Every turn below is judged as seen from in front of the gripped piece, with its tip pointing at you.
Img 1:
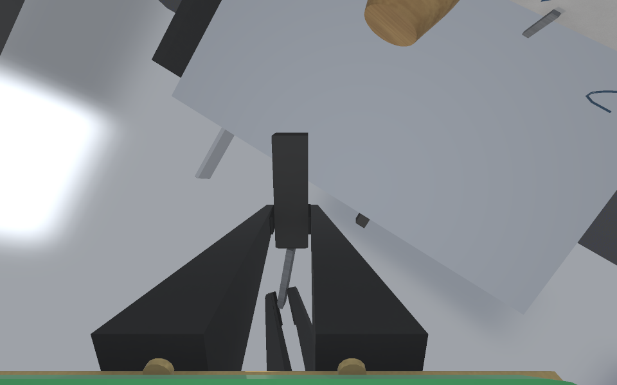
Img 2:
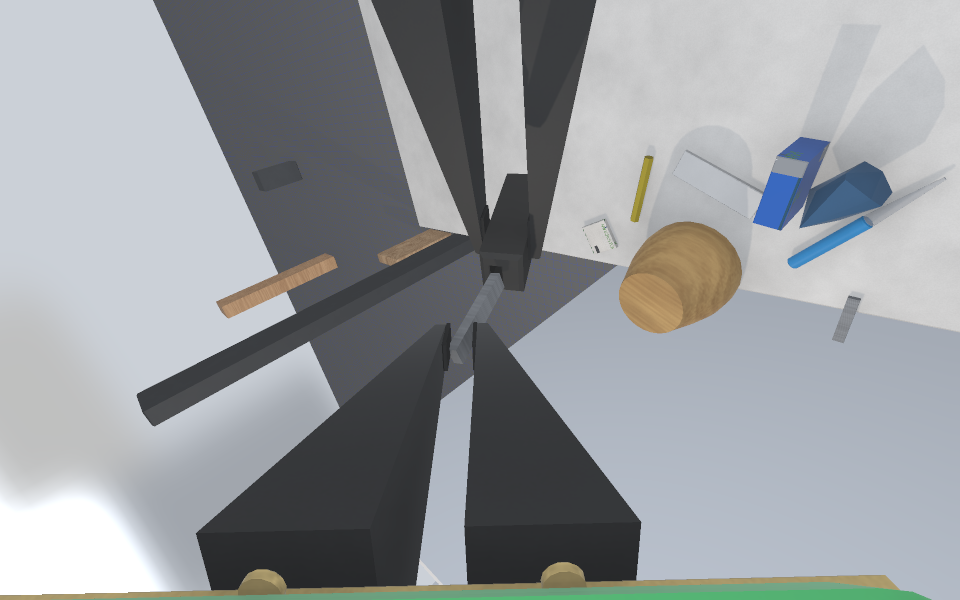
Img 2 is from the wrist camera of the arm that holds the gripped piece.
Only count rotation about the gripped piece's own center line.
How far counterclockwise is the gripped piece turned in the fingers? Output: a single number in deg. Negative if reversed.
-17
